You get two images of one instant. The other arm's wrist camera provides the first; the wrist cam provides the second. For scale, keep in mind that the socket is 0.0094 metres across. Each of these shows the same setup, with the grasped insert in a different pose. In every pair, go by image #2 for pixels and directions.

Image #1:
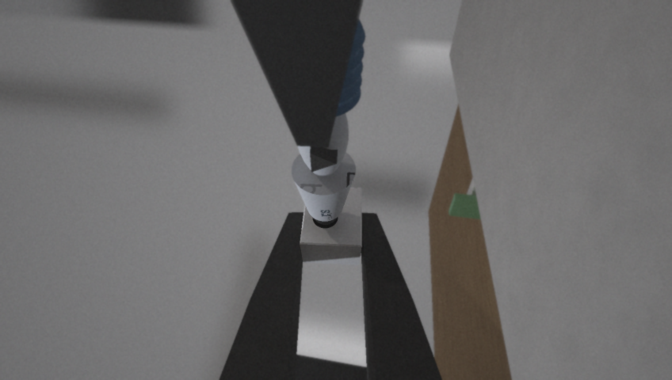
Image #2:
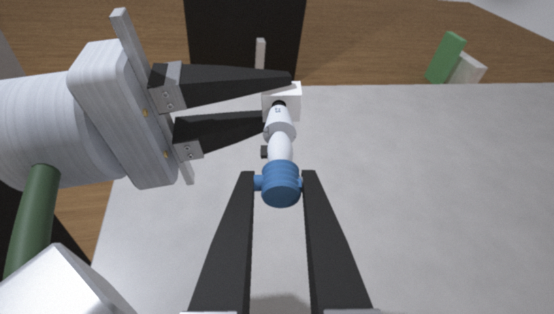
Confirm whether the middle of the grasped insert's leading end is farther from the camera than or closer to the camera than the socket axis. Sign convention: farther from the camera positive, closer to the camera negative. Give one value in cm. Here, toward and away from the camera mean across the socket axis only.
0.01
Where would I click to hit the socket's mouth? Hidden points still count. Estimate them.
(279, 105)
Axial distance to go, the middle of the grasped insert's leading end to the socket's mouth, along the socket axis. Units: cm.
0.02 cm

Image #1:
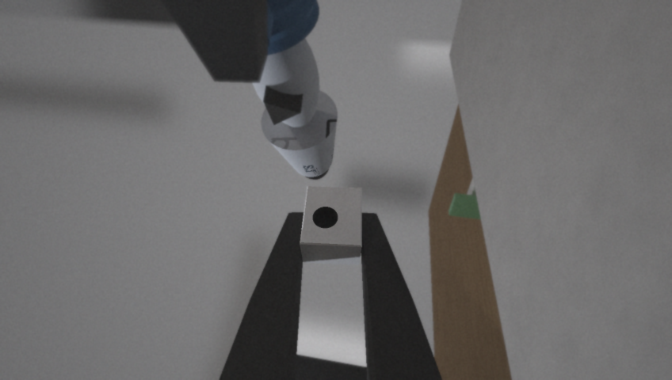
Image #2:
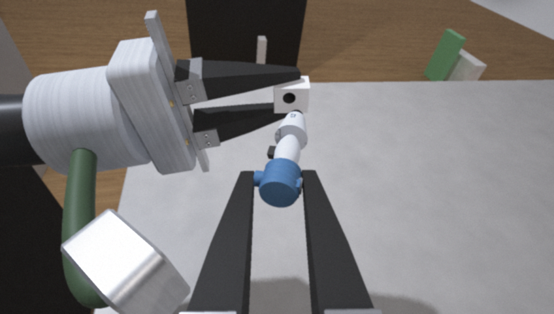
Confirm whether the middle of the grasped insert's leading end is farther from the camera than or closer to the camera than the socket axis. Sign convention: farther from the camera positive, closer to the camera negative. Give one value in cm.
-0.23
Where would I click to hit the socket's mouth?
(289, 98)
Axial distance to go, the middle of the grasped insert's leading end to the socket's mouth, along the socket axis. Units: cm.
2.20 cm

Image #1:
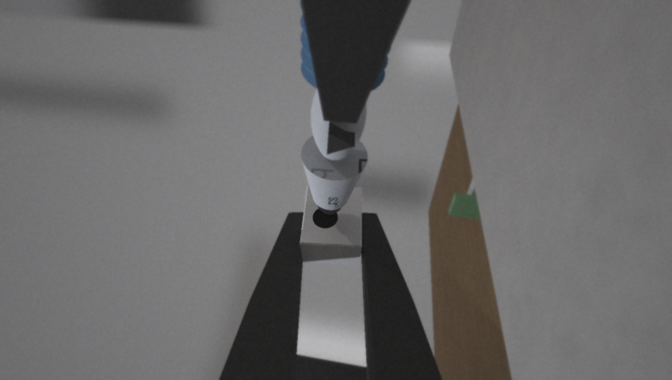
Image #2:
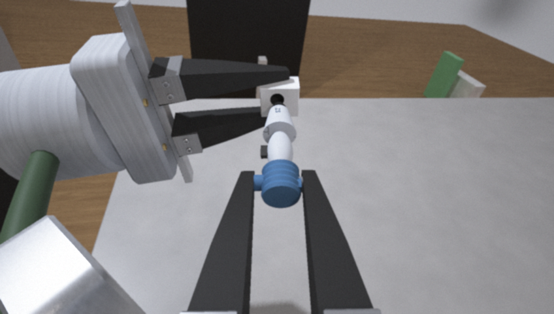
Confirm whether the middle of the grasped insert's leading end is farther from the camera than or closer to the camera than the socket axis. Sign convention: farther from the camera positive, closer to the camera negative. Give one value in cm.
0.15
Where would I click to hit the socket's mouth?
(277, 99)
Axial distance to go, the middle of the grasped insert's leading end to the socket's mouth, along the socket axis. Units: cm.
0.56 cm

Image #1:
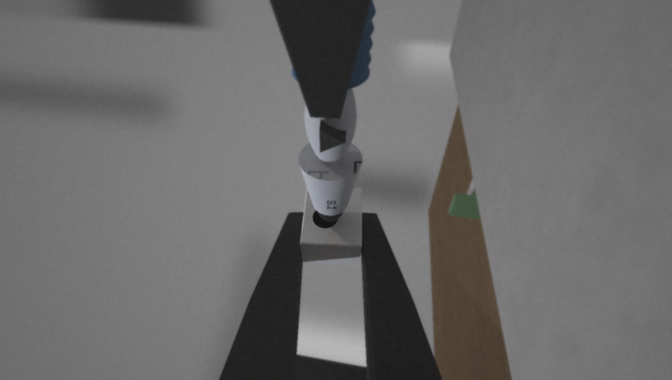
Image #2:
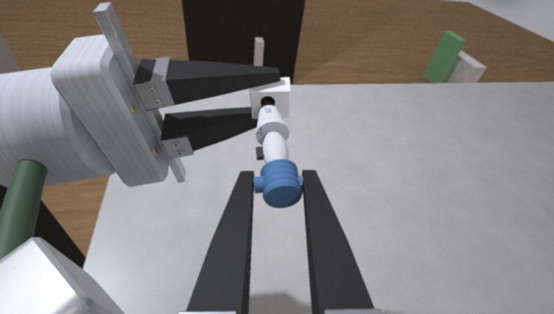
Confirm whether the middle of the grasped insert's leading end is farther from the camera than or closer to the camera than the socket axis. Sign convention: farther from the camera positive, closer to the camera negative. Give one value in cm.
0.19
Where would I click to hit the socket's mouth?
(267, 102)
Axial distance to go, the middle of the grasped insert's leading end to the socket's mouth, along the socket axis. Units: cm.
0.19 cm

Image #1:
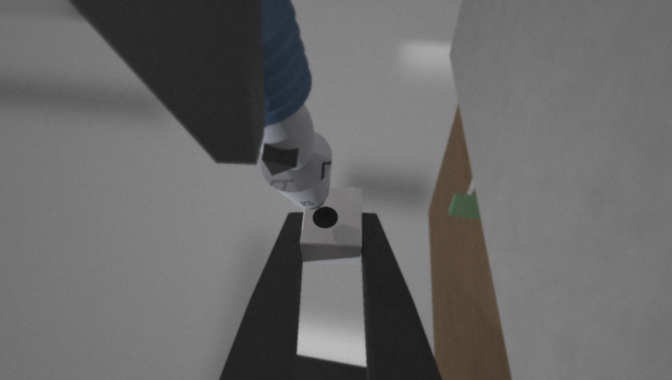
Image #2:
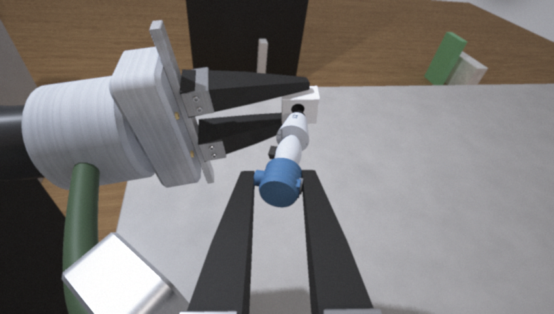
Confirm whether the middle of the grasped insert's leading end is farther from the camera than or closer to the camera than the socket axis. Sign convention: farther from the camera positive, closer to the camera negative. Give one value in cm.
-0.36
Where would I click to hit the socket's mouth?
(297, 109)
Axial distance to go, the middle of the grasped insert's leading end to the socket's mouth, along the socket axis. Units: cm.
1.14 cm

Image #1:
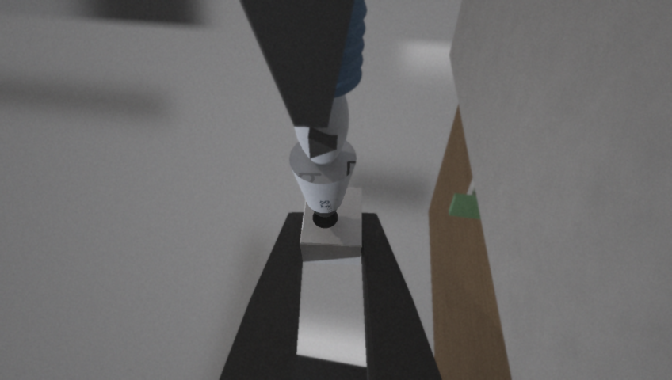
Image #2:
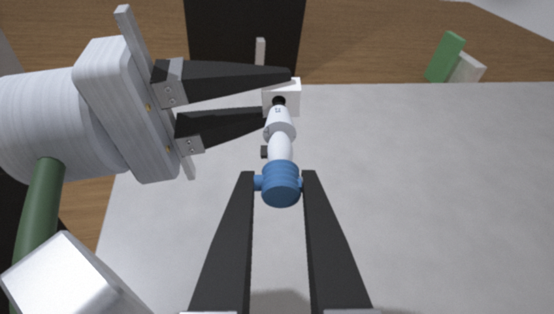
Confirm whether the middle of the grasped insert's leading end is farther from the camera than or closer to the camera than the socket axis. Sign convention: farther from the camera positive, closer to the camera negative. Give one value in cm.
0.00
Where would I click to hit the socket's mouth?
(278, 101)
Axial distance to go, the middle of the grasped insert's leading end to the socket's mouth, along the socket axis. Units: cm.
0.54 cm
